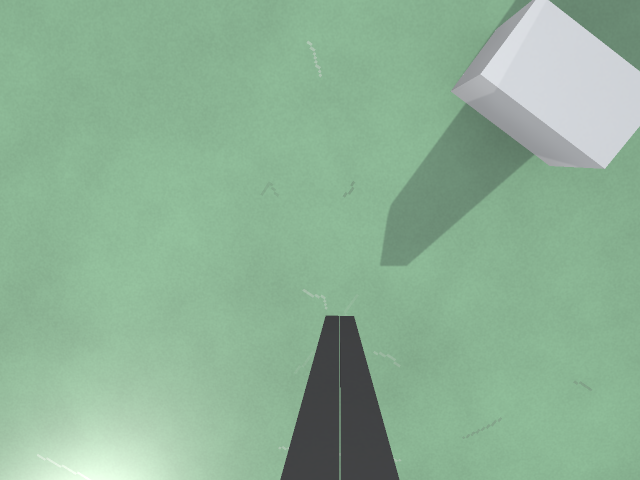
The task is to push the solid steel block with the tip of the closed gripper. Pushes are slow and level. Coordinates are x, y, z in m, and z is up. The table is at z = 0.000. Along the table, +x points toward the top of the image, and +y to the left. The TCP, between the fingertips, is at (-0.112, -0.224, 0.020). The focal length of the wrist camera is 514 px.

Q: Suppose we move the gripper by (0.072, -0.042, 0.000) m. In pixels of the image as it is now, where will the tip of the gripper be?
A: (518, 47)

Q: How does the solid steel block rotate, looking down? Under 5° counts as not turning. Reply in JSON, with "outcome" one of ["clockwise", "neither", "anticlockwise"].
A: {"outcome": "clockwise"}
